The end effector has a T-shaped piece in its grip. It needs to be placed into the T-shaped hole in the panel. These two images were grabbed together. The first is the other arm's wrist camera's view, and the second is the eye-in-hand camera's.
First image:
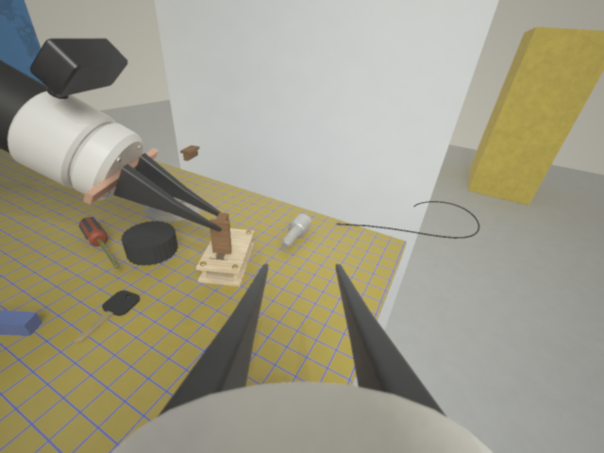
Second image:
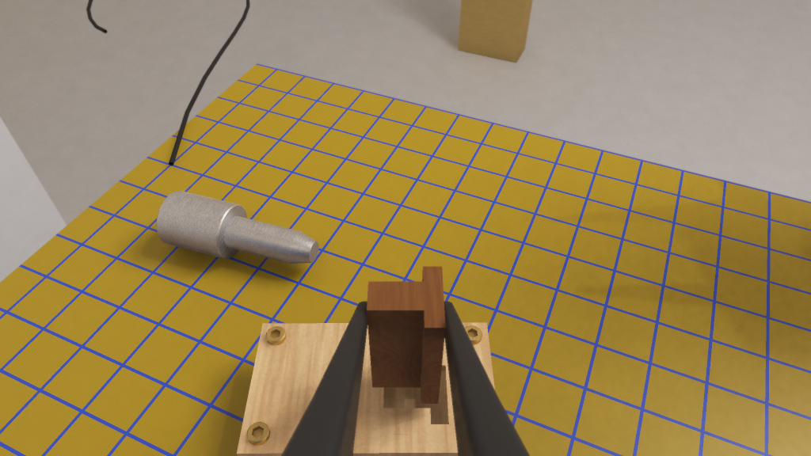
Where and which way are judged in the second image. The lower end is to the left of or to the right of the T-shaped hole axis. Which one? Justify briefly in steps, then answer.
Lower end at [405, 373], T-shaped hole at [415, 393]
Gap along the axis ≈ 6.5 mm
Pushed straight in, it lands at [405, 384]
Its miss has a component of 10.3 px left
Scale that way ≈ 3.22 px/mm
Offset = 10.3 / 3.22 = 3.2 mm
Final answer: Left
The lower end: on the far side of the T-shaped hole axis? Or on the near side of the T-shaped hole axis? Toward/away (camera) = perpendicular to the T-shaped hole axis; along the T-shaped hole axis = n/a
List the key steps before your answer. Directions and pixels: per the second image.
The second image: lower end at [405, 373], T-shaped hole at [415, 393]
The first image: lower end at [224, 248], T-shaped hole at [220, 254]
Let g be the gap along the axis, d the offset away from the second image's camera, and s the offset to the right in the second image
s ≈ -3.2 mm
In the second image it looks 5.8 mm out along the axis: 0.47 g + 0.89 d + 0.02 s = 5.8
In the first image it looks 6.3 mm out along the axis: 0.79 g - 0.22 d - 0.58 s = 6.3
Solving: g = 6.5 mm, d = 3.2 mm
Final answer: Far side
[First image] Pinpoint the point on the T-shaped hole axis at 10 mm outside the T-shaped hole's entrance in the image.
[220, 247]
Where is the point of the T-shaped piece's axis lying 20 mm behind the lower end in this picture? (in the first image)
[222, 233]
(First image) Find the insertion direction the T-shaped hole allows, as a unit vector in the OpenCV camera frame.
[-0.07, 0.84, 0.54]
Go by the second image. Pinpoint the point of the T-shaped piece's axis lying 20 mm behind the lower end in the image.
[405, 337]
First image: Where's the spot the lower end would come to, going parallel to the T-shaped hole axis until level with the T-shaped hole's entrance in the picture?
[224, 252]
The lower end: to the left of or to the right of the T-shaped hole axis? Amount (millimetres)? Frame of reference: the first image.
4.1 mm right
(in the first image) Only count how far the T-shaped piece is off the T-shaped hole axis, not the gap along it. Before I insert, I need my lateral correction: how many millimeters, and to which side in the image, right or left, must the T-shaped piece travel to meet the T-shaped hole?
4.1 mm, left
